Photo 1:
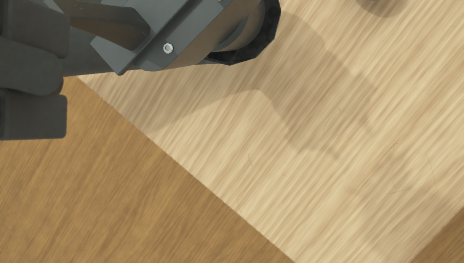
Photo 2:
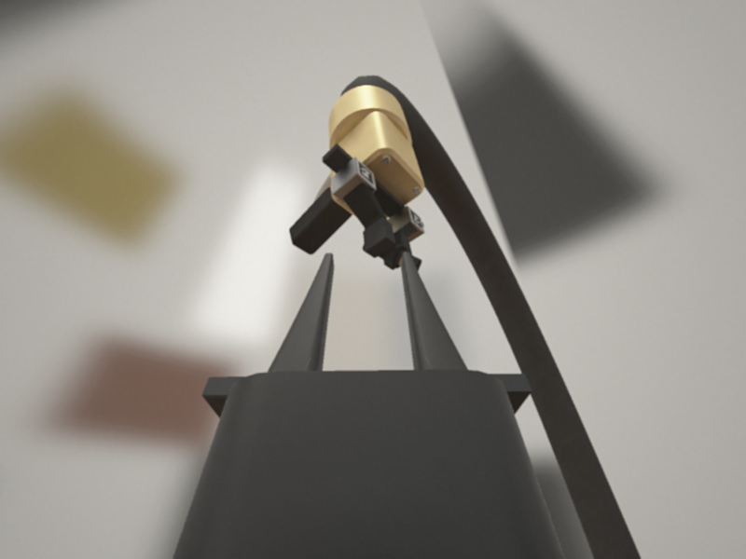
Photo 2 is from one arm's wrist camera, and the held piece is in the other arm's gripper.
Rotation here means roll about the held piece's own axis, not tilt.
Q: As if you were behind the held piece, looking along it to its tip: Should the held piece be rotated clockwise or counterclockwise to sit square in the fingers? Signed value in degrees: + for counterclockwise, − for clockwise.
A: +13

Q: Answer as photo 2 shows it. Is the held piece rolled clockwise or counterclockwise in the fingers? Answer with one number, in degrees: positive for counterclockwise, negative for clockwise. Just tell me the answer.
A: +13
